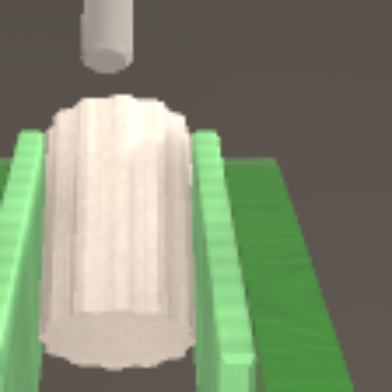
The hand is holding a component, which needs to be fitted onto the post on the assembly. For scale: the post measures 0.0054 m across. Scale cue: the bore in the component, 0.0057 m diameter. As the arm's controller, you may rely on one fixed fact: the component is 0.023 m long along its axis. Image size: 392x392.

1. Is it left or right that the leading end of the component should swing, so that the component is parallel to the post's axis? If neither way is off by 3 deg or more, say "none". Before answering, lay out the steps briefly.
Leading end at (119, 135)
20 mm back along its center line: (117, 314)
If it were straight, that would be at (117, 314)
The difference has a component of 0.0 px right
At about 10.79 px/mm, that's 0.0 / 10.79 = 0.0 mm
Its rear end leans asin(0.0 / 20) = 0° that way
So: none
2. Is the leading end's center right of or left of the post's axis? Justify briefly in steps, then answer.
Leading end at (119, 135), post at (107, 61)
Gap along the axis ≈ 7.1 mm
Pushed straight on, it lands at (119, 79)
Its miss has a component of 13.0 px right
Scale that way ≈ 9.51 px/mm
Offset = 13.0 / 9.51 = 1.4 mm
So: Right
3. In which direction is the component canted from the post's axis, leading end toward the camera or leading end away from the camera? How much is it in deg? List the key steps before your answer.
Leading end at (119, 135)
20 mm back along its center line: (117, 314)
If it were straight, that would be at (117, 314)
The difference has a component of 0.0 px away from the camera
At about 4.29 px/mm, that's 0.0 / 4.29 = 0.0 mm
Its rear end leans asin(0.0 / 20) = 0° that way
So: 0 deg
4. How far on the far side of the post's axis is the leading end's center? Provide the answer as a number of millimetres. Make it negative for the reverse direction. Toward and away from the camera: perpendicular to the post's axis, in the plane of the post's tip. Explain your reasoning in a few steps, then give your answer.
Leading end at (119, 135), post at (107, 61)
Gap along the axis ≈ 7.1 mm
Pushed straight on, it lands at (119, 79)
Its miss has a component of 17.5 px away from the camera
Scale that way ≈ 5.66 px/mm
Offset = 17.5 / 5.66 = 3.1 mm
So: 3.1
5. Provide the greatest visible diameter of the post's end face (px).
40 px
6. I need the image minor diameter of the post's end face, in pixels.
24 px
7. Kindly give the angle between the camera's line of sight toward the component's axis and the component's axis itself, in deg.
57 deg
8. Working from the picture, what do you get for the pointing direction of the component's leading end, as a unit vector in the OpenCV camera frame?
[-0.01, -0.77, 0.63]
